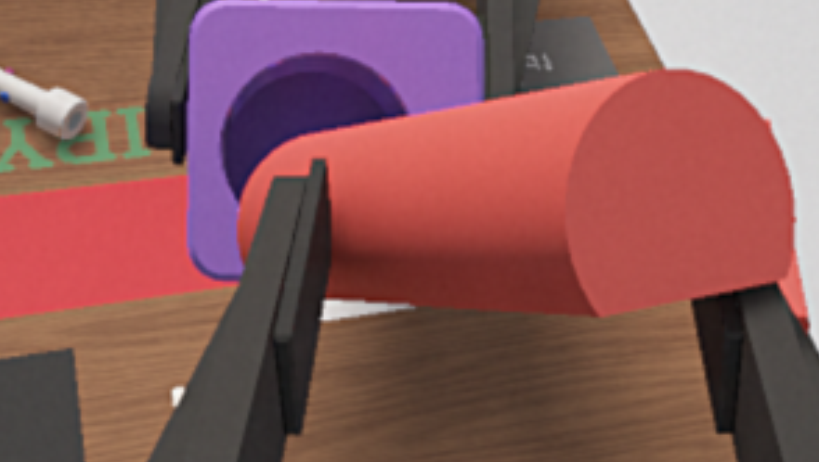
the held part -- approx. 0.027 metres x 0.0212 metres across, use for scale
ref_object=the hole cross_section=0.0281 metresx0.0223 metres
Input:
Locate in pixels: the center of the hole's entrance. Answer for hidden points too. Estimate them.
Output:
(319, 149)
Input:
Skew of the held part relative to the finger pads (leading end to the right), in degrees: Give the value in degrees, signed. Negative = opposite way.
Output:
-31.9
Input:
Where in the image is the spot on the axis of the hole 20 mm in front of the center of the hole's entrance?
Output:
(326, 141)
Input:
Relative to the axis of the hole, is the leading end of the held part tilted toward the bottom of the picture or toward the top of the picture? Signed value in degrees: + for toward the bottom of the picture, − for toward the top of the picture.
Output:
1.0
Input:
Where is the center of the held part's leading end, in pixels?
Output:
(327, 229)
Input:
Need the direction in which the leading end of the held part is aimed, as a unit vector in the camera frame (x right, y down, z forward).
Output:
[-0.51, 0.11, 0.86]
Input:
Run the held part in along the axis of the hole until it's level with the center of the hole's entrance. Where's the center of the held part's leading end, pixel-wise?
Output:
(324, 229)
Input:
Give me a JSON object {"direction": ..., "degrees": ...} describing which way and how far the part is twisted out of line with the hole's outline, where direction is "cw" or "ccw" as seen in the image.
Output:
{"direction": "ccw", "degrees": 7.4}
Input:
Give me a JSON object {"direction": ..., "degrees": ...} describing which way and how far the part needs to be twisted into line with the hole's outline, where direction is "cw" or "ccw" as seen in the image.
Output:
{"direction": "cw", "degrees": 7.4}
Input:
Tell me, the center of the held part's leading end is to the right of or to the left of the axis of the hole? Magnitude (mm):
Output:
0.9 mm right
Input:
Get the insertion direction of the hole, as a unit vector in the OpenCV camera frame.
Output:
[-0.16, 0.10, 0.98]
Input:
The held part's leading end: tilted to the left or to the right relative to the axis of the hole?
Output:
left
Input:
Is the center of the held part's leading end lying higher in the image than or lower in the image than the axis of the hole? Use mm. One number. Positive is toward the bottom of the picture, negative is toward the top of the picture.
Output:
11.7
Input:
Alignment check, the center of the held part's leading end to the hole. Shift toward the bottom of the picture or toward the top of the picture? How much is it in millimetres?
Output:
11.7 mm up
